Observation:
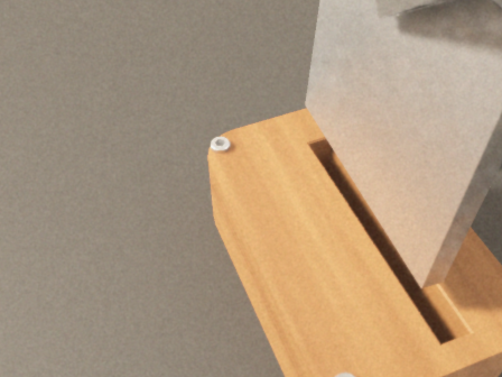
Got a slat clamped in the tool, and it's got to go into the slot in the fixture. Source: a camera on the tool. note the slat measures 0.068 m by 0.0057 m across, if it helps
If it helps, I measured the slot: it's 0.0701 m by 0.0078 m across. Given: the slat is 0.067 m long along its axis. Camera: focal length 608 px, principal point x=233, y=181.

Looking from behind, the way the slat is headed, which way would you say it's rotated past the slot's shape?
Clockwise.
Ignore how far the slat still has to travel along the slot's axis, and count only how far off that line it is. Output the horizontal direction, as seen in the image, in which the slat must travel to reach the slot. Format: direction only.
right
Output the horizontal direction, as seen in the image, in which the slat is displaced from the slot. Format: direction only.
left
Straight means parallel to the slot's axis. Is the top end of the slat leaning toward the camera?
No
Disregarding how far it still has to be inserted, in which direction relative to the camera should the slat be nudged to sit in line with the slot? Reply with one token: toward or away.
toward
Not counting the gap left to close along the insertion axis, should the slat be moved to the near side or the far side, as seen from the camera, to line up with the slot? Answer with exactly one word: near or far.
near
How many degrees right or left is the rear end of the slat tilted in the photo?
3° right.
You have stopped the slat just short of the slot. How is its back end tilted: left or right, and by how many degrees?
Right, 3°
